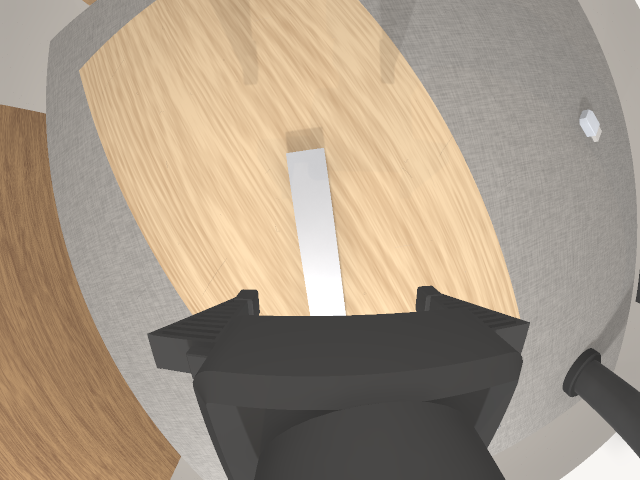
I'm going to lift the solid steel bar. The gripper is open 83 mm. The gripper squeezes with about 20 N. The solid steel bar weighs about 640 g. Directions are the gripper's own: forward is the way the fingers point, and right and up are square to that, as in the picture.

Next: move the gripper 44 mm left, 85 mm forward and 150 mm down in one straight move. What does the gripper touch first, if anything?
Nothing

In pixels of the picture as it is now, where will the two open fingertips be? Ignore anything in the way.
(249, 398) and (328, 401)
